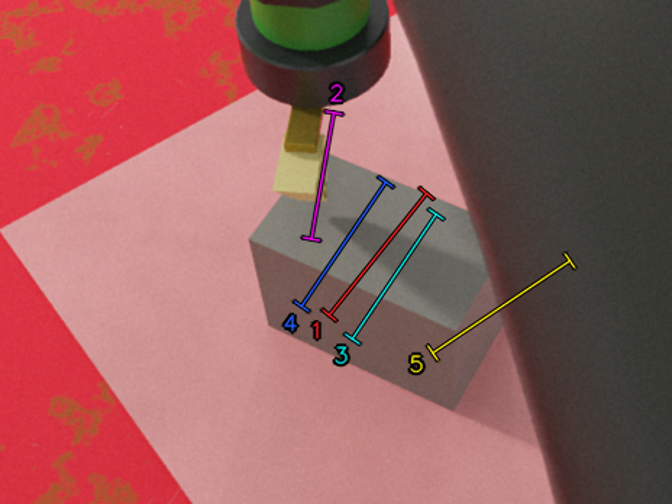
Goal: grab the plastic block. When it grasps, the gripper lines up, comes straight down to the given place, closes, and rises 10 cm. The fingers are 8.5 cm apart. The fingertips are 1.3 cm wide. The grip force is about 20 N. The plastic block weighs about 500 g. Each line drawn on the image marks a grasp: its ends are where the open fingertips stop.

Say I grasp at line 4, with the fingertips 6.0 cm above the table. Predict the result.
It's held firmly, and lifts cleanly.
